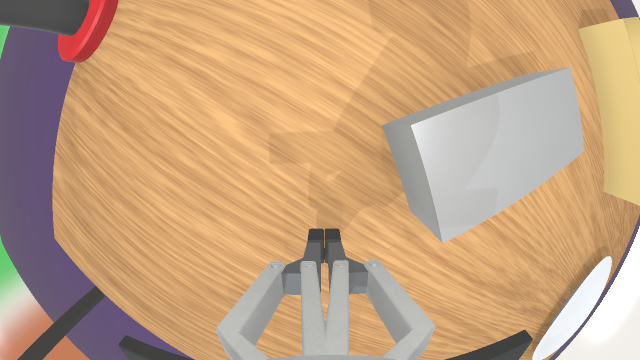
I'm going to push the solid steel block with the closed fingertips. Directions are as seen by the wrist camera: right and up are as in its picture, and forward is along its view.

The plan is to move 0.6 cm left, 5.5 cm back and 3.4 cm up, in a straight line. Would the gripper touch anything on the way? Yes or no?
No

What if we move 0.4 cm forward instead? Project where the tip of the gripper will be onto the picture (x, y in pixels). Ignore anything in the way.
(324, 237)

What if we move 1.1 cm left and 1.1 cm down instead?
(305, 255)

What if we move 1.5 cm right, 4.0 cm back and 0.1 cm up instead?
(359, 258)

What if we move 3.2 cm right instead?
(374, 238)
